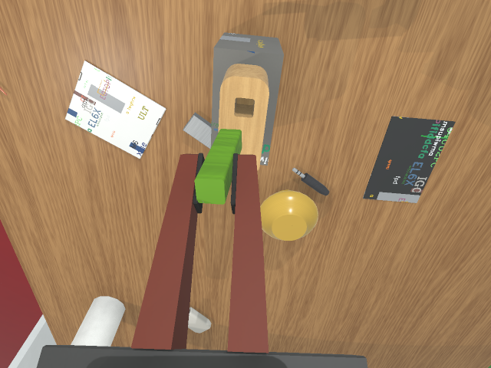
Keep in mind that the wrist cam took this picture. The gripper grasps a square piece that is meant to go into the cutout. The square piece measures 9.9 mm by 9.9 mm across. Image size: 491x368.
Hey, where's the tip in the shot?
[230, 139]
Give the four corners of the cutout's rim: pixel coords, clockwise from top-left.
[235, 97], [255, 99], [253, 118], [233, 116]
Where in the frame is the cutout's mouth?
[244, 107]
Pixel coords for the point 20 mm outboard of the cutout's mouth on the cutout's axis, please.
[242, 121]
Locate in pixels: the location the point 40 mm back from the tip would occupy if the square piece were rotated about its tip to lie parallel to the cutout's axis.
[221, 189]
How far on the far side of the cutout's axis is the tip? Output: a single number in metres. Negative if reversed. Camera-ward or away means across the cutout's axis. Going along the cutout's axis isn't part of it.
0.0033
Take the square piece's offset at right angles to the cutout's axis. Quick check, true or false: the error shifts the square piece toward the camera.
False
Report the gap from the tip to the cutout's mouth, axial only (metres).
0.0347 m
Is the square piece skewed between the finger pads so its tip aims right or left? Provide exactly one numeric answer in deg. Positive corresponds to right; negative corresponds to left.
5
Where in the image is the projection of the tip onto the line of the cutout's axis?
[241, 134]
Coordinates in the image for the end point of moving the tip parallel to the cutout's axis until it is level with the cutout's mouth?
[235, 112]
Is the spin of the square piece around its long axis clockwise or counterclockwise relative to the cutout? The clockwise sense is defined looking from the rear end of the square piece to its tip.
Counterclockwise
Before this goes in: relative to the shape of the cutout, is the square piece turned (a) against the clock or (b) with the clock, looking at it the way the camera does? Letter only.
a
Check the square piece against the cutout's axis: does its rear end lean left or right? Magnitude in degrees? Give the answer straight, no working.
Left, 5 degrees
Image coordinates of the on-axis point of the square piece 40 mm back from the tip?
[211, 188]
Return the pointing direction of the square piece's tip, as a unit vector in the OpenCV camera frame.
[0.13, -0.54, 0.83]
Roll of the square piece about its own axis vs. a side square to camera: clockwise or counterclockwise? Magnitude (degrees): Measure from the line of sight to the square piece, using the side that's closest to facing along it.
Counterclockwise, 22 degrees
